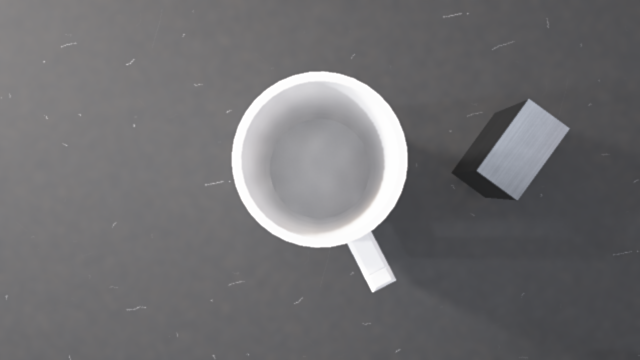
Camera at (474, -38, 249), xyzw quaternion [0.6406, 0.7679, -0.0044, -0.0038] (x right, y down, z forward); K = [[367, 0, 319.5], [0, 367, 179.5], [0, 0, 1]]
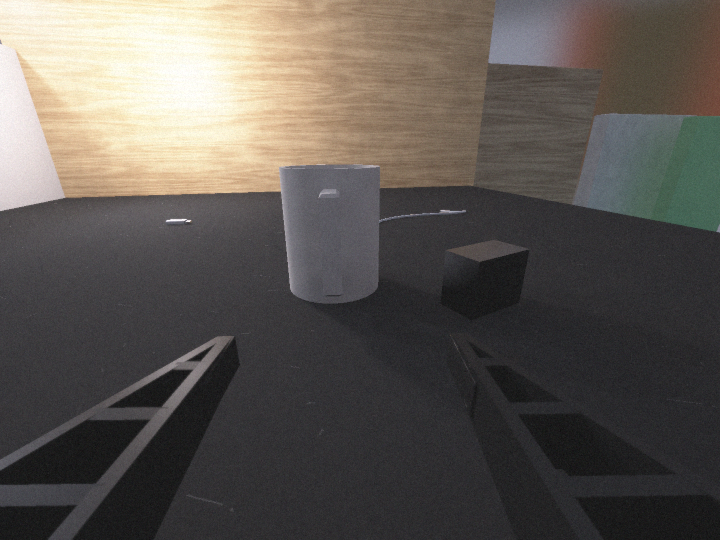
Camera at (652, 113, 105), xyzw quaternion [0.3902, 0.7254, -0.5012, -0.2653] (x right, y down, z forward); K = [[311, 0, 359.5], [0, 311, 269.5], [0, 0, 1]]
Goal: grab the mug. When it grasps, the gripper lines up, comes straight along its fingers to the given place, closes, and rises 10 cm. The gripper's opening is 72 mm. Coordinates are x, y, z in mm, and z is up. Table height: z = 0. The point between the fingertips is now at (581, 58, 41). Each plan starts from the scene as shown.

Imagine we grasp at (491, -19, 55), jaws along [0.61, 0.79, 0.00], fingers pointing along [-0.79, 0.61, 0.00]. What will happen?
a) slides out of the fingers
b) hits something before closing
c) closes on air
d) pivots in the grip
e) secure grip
b

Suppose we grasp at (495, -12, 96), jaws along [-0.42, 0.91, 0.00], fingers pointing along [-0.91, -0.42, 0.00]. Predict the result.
The fingers miss it, and close on air.

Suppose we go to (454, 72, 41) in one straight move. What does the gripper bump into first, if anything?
Nothing

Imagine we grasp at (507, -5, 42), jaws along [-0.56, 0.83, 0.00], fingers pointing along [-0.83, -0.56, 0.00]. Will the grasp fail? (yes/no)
no

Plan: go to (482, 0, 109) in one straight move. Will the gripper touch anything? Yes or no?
No

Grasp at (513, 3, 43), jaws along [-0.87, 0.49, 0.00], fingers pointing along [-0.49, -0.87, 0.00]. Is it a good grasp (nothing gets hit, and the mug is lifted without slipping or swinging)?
No
